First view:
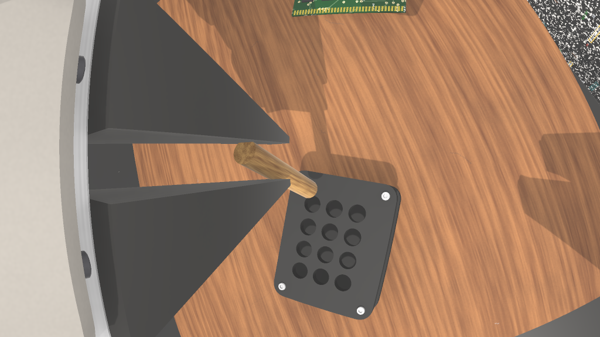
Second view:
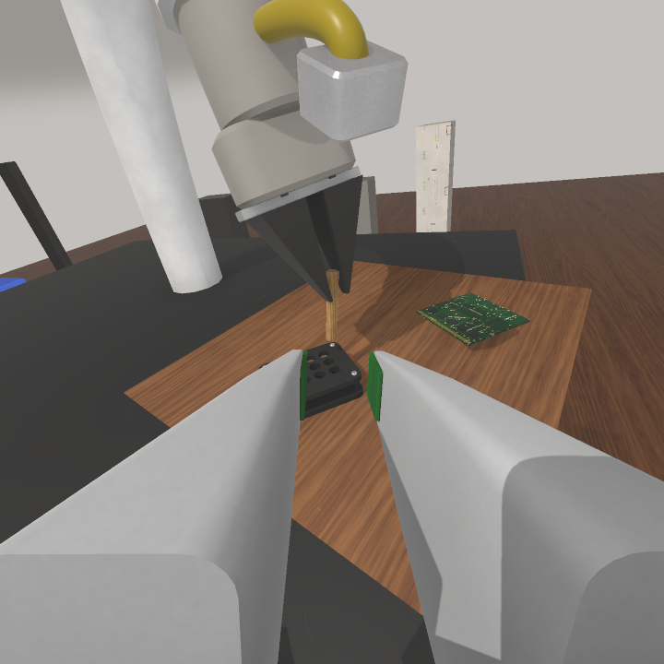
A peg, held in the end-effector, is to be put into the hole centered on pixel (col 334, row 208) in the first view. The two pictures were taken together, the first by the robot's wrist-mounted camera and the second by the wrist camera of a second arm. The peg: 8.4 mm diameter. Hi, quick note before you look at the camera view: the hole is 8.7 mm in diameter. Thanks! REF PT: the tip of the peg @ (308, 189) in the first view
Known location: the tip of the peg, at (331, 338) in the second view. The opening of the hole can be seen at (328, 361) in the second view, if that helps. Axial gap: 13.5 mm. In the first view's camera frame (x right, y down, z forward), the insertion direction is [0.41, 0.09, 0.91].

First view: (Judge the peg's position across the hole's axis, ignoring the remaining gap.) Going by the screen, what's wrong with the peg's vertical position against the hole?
It's high
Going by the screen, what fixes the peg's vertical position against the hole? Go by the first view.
Bring it lower
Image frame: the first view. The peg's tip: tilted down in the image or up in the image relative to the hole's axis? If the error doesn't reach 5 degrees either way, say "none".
down
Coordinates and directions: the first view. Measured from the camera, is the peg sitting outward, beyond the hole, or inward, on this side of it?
Outward
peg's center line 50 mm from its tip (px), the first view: (251, 155)
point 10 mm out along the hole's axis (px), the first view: (327, 209)
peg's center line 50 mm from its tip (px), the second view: (332, 276)
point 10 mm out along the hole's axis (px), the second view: (327, 351)
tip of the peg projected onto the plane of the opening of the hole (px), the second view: (333, 352)
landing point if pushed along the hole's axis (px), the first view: (319, 189)
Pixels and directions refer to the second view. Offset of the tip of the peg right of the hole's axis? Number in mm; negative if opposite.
4.8
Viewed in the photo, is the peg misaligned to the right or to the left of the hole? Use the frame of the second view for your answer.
Right
